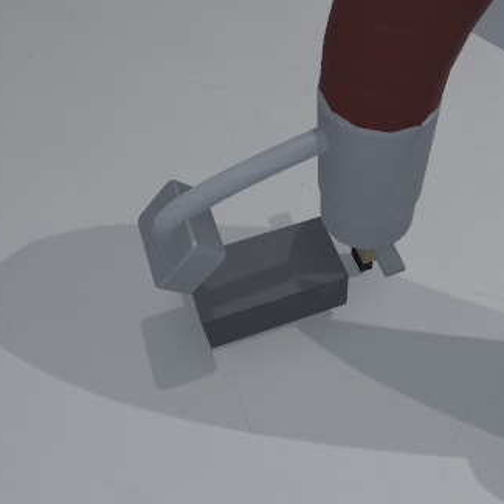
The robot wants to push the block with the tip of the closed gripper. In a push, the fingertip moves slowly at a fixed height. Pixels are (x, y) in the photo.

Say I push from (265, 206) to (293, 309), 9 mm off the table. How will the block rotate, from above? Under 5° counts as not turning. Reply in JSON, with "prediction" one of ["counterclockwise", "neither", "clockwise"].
{"prediction": "clockwise"}
